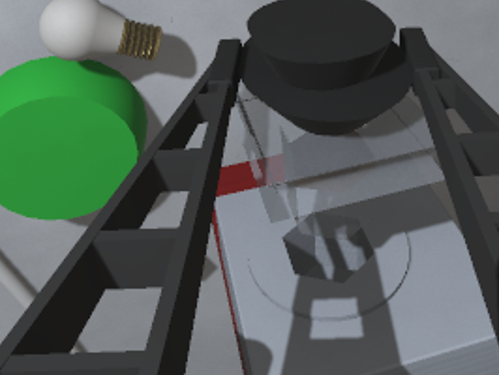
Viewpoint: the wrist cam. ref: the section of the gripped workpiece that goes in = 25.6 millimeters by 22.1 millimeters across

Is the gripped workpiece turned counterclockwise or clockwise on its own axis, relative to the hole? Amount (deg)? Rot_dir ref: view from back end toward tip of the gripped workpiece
0 deg
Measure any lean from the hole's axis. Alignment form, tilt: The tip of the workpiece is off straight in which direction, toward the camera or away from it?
The tip is off straight by 4° toward the camera.
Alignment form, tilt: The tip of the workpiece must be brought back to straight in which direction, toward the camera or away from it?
The tip must be brought back 4° away from the camera.
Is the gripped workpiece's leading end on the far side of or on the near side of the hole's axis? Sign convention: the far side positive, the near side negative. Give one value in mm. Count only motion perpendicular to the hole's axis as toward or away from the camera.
-9.3
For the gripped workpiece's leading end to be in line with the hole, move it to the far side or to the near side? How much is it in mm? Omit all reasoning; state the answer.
Far side, 9.3 mm
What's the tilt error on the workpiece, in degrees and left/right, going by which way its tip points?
2° right
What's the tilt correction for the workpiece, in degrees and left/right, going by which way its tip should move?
2° left
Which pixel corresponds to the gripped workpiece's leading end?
x=331, y=210
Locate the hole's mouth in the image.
x=327, y=245
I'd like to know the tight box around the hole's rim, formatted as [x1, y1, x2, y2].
[283, 212, 372, 282]
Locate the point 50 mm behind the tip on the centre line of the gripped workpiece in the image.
x=320, y=53
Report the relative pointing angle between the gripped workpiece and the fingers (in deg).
90 deg
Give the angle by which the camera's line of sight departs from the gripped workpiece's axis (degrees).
49 deg
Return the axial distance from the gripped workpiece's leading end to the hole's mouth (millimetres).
23.8 mm
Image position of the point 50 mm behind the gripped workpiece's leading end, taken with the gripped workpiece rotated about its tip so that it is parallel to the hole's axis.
x=326, y=60
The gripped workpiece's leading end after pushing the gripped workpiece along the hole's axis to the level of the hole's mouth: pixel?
x=333, y=269
